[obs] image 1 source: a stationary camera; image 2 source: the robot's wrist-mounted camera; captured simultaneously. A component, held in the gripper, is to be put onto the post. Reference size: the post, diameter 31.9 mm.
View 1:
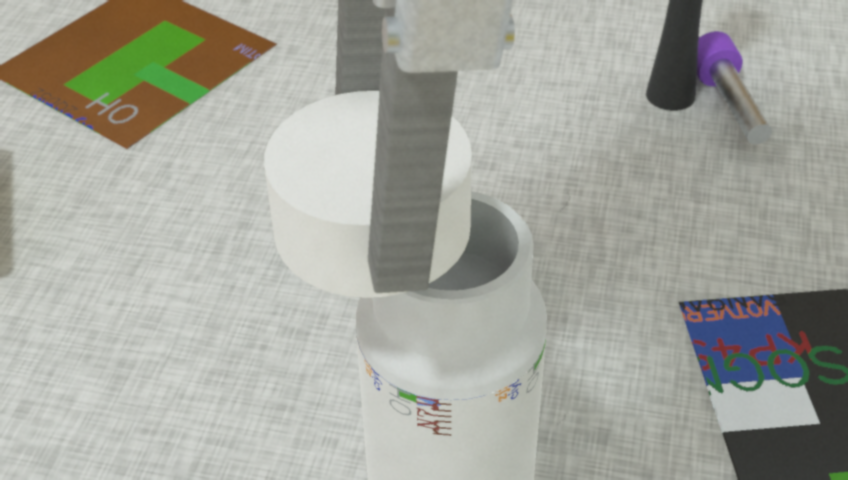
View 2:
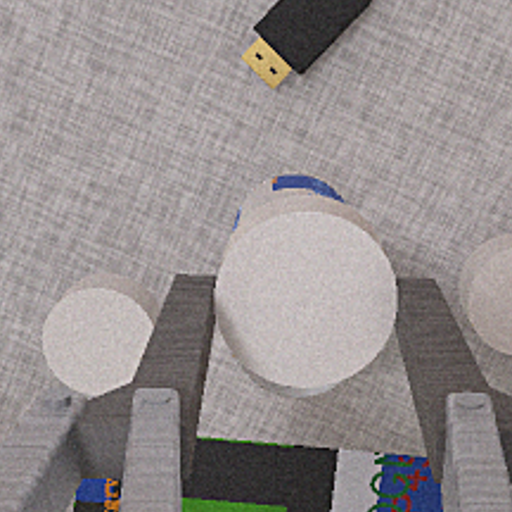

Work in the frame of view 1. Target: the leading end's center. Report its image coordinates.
(372, 227)
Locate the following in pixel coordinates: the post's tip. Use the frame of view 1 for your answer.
(451, 241)
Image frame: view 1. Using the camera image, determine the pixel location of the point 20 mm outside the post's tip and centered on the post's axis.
(451, 162)
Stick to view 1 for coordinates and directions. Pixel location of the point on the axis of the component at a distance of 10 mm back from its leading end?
(370, 187)
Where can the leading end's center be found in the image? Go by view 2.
(304, 277)
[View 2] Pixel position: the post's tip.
(298, 333)
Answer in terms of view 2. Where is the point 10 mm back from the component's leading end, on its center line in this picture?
(305, 290)
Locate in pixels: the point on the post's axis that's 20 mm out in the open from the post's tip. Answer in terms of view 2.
(299, 365)
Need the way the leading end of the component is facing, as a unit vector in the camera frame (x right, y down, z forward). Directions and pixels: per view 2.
[-0.01, -0.27, 0.96]
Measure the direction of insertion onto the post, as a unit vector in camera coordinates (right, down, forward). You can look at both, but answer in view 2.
[-0.01, -0.27, 0.96]
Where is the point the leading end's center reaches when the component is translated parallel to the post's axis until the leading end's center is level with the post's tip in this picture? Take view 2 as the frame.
(303, 270)
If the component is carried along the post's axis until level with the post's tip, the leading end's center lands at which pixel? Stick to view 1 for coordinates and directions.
(373, 248)
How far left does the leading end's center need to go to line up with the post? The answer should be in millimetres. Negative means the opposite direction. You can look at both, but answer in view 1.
-15.0
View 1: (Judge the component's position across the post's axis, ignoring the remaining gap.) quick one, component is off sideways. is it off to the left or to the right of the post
to the left
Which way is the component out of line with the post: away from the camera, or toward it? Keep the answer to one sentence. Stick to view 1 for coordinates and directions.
It is out of line toward the camera.
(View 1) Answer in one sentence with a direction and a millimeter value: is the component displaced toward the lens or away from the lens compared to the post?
It is displaced 1.3 mm toward the lens.
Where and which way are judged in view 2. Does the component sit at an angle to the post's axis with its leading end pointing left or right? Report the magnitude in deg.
0 deg
